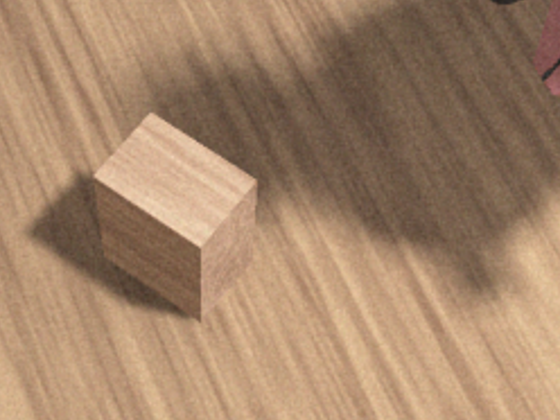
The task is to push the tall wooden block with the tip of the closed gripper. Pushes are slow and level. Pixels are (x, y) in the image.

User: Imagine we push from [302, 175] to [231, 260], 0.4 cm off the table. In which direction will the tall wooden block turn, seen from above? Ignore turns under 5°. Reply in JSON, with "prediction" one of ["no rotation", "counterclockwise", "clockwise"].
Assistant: {"prediction": "clockwise"}
